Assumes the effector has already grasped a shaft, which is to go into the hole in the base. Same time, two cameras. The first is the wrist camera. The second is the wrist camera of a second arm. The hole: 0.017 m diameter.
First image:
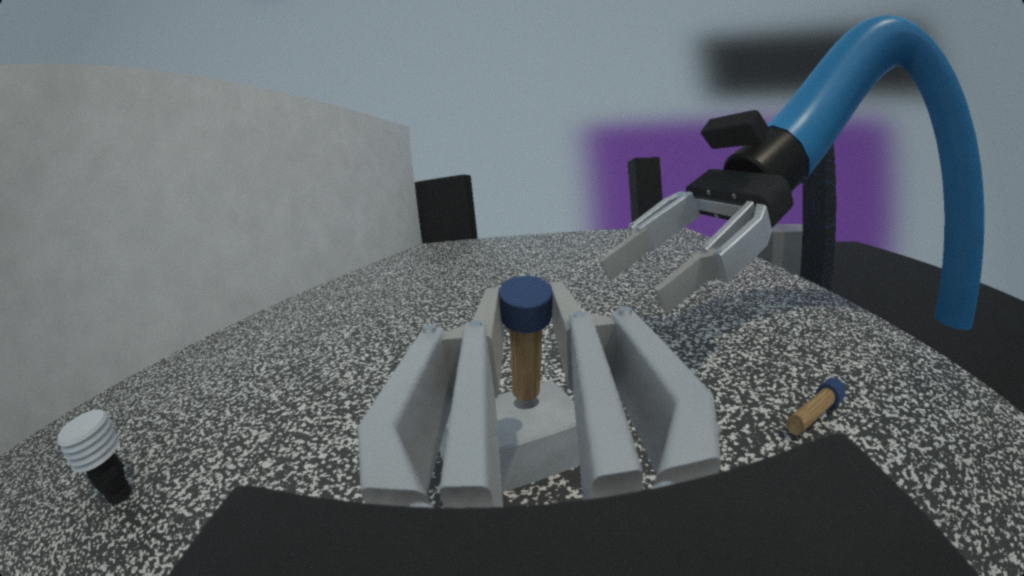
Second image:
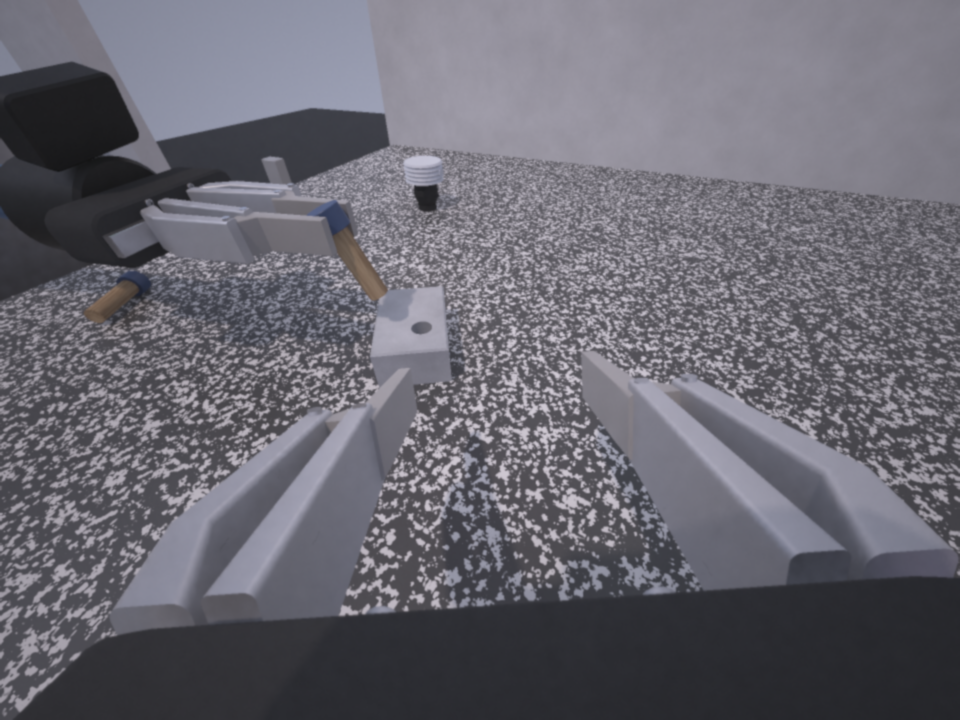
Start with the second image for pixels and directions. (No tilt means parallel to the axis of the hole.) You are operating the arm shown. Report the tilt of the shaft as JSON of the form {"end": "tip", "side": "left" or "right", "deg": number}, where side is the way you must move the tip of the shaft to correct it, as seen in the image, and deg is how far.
{"end": "tip", "side": "left", "deg": 20}
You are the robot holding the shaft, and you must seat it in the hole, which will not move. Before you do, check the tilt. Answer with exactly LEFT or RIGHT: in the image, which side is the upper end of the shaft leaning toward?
LEFT
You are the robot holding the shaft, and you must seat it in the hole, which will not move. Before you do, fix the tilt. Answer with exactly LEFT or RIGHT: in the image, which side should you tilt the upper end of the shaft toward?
RIGHT
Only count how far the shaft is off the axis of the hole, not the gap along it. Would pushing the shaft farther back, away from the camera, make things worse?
Yes
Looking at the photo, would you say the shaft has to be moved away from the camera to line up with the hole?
No
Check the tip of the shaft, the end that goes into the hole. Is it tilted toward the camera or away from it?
Toward the camera
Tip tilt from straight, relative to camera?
7° toward the camera.
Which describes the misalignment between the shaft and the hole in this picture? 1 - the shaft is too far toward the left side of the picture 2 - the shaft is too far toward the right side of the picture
1
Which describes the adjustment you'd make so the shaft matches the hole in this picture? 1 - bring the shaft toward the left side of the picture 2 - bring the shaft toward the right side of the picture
2
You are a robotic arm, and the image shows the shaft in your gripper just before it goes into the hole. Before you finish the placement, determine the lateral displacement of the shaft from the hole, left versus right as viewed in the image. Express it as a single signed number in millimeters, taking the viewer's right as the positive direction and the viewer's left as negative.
-27.3 mm
